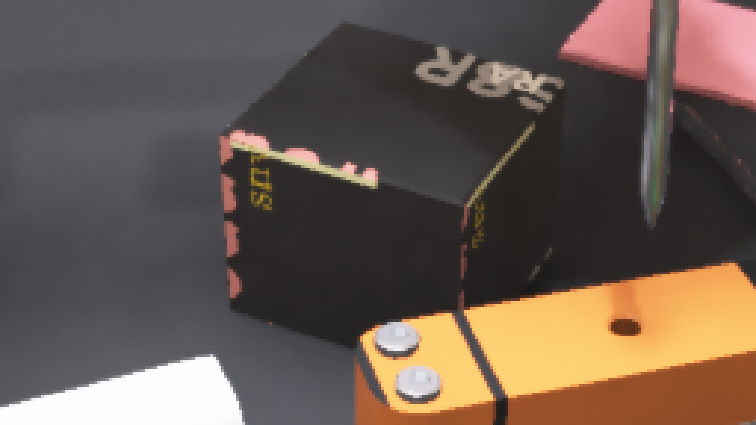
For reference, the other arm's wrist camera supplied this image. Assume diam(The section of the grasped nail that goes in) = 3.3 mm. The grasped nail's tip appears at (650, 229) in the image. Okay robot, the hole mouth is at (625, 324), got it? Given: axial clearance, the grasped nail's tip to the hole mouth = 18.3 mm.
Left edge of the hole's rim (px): (609, 322)
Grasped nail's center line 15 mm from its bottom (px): (658, 105)
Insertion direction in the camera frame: [-0.05, 0.77, 0.64]
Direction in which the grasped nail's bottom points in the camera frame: [-0.03, 0.90, 0.43]
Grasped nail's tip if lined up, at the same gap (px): (639, 204)
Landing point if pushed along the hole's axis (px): (635, 350)
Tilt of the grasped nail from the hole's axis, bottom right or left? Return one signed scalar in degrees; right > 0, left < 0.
+3
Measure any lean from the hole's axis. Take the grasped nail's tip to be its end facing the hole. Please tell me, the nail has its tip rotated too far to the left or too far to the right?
Too far to the right.
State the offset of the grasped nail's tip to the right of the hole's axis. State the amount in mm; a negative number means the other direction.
+1.6
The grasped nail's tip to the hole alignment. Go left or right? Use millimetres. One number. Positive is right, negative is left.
-1.6
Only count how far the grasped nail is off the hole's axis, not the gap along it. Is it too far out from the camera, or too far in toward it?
Too far in toward the camera, 4.9 mm.
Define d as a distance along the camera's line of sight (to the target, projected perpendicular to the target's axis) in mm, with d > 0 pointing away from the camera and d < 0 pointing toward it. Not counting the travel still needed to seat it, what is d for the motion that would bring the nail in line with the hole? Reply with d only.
4.9
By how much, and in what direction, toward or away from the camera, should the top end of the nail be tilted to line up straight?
15° toward the camera
